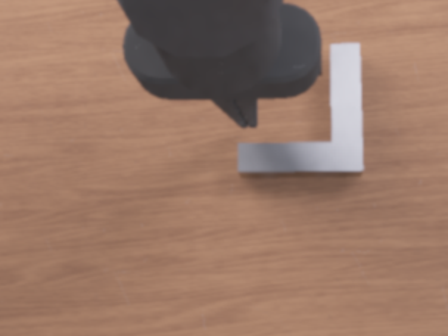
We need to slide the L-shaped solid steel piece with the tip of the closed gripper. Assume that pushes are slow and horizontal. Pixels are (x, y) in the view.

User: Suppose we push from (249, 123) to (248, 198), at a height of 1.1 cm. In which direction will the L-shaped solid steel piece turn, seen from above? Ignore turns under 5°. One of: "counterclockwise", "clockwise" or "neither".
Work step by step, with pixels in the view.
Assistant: In the view, it goes mostly down.
The center of mass is at (321, 130).
The push's line passes left of the center of mass.
Pushing down, left of the center of mass, turns it counterclockwise.
Answer: counterclockwise
